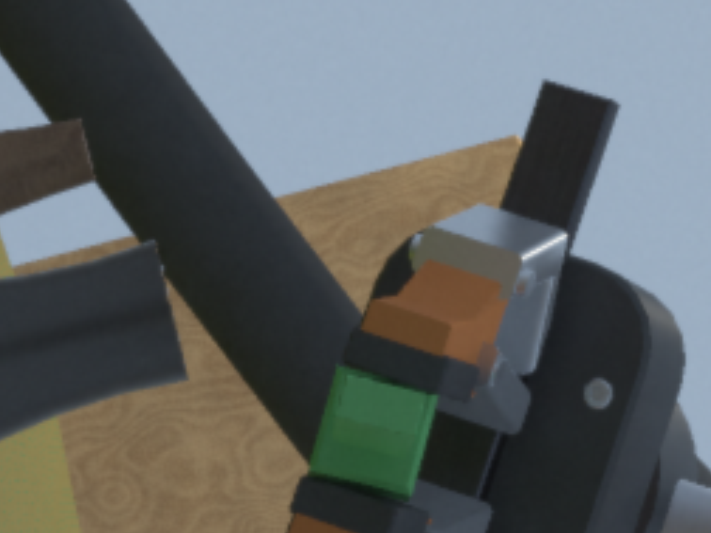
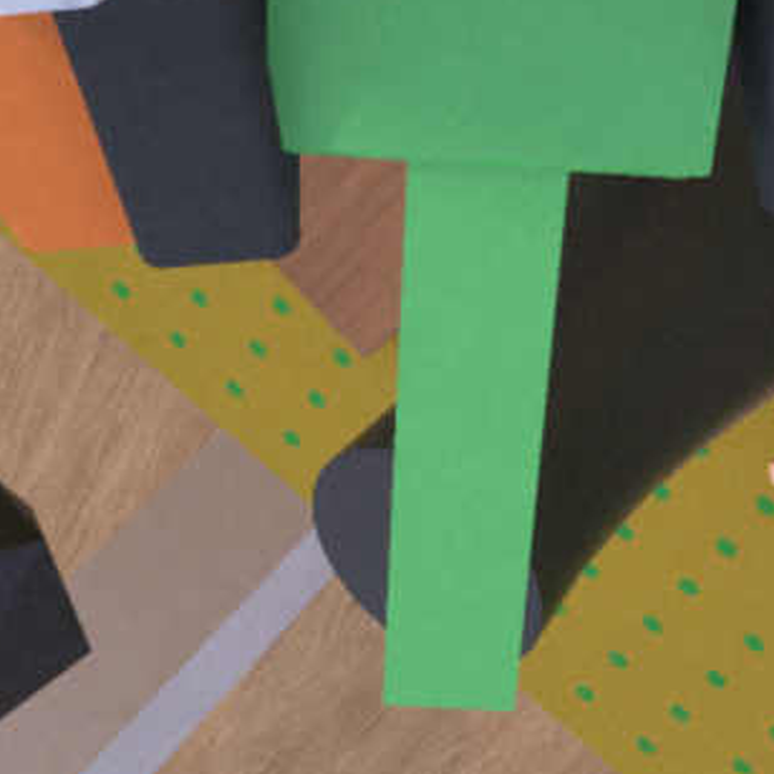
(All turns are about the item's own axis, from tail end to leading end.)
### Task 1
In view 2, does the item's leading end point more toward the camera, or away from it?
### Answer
away
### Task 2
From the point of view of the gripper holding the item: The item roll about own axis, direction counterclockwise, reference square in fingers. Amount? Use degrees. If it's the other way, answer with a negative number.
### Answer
-4
